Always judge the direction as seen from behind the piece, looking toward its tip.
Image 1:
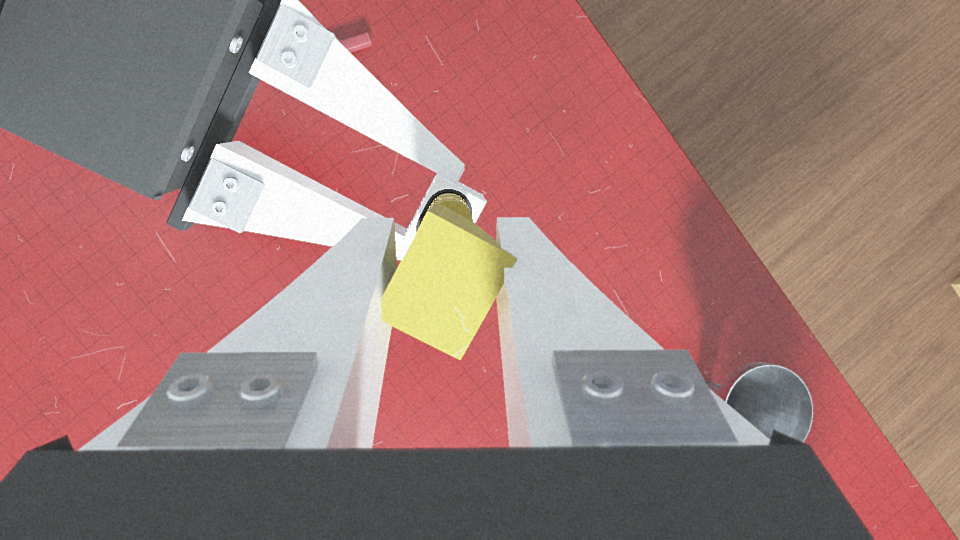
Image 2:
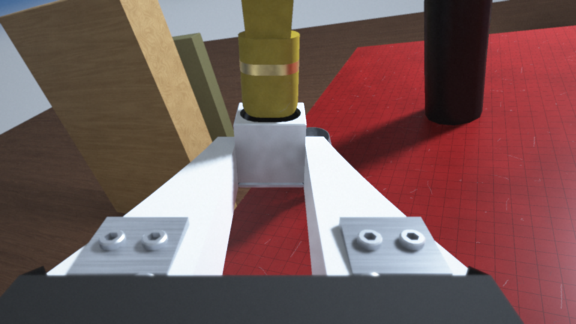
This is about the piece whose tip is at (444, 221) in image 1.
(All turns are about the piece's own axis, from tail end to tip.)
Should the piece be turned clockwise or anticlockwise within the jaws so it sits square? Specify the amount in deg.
anticlockwise, 29 deg
